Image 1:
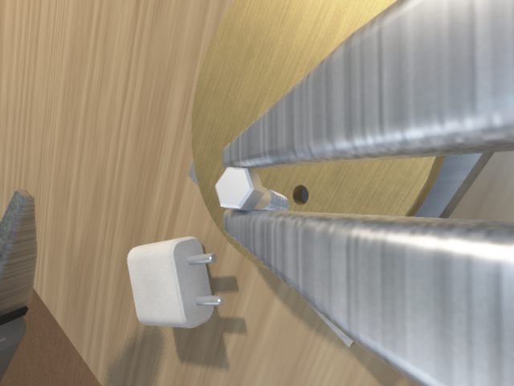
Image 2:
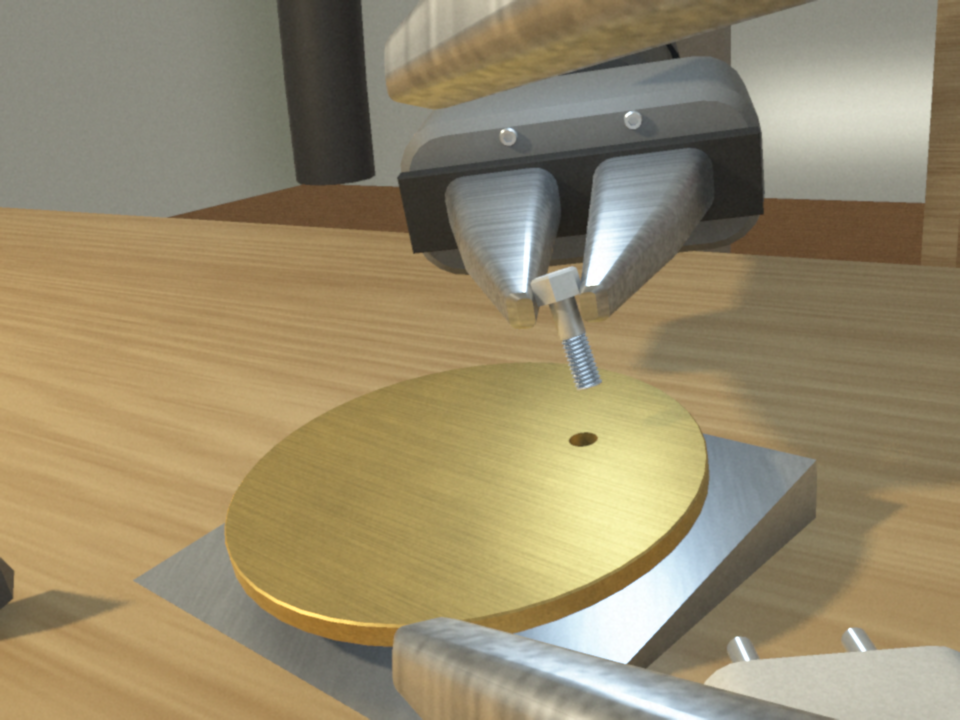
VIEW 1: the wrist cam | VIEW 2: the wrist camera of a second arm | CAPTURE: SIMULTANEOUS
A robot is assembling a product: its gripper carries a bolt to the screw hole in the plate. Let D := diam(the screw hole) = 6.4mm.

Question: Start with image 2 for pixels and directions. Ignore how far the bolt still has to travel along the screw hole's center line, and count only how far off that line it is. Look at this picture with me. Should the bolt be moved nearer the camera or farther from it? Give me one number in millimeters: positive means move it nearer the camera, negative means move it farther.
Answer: +1.6 mm
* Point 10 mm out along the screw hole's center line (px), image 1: (279, 195)
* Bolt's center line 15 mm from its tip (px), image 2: (568, 320)
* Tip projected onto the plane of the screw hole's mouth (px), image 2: (596, 434)
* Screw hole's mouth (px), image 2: (583, 439)
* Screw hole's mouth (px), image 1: (300, 195)
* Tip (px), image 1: (280, 205)
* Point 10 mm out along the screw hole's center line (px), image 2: (577, 398)

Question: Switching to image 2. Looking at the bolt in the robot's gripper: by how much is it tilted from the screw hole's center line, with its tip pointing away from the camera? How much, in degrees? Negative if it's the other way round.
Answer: -18

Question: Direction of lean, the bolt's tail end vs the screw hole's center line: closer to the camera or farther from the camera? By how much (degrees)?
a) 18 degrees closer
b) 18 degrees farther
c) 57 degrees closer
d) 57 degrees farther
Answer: b
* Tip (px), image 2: (589, 386)

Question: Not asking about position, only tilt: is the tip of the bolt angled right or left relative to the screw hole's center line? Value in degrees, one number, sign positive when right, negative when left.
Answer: 10

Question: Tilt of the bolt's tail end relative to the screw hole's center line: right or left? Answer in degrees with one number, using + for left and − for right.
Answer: 10
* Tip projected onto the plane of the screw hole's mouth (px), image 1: (305, 203)
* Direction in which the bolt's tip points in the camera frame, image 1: [0.48, 0.20, 0.85]

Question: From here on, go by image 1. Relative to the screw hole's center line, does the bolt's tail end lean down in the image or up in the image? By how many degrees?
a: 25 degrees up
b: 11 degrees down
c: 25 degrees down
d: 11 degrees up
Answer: d

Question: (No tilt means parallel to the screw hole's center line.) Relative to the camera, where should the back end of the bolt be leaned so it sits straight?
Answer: Away from the camera

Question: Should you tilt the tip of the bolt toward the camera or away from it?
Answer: toward
